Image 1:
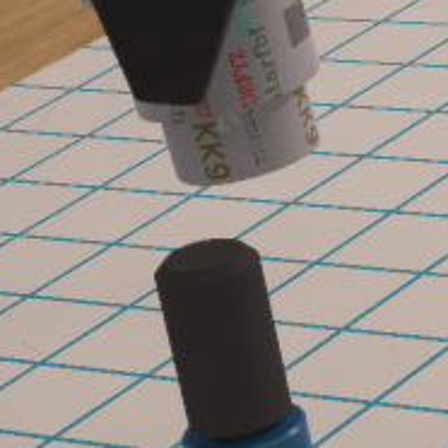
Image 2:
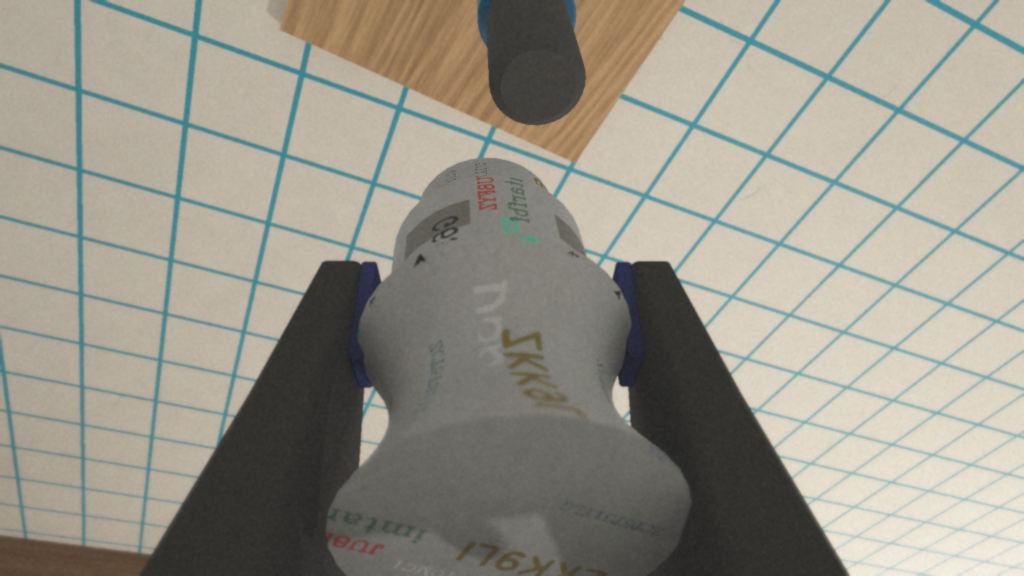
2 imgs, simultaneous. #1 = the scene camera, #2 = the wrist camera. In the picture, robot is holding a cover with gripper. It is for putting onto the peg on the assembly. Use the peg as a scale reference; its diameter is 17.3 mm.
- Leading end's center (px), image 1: x=249, y=158
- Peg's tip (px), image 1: x=204, y=254
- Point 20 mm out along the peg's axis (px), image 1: x=178, y=139
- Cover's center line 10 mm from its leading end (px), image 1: x=232, y=98
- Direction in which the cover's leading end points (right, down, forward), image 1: [0.22, 0.92, 0.33]
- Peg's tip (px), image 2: x=538, y=86
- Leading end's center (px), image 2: x=485, y=219
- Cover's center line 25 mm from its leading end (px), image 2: x=493, y=316
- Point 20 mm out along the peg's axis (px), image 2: x=548, y=145
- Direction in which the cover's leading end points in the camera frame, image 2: [-0.08, -0.62, 0.78]
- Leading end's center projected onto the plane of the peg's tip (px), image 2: x=484, y=158
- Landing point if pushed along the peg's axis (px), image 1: x=274, y=270

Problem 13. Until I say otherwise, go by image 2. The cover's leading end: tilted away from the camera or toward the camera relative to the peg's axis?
Away

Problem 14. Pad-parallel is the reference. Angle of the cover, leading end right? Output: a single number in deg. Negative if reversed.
-3

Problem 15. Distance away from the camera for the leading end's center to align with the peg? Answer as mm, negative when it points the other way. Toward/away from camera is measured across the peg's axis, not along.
-13.5

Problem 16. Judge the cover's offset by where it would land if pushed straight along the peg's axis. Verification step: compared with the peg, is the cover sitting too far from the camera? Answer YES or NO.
YES

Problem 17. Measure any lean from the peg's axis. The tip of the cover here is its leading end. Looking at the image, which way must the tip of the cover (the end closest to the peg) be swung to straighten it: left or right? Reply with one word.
right

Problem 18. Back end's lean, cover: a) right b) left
a

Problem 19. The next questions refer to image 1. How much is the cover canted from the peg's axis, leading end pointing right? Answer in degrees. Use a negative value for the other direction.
4

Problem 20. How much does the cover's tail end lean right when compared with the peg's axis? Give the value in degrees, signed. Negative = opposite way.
-4
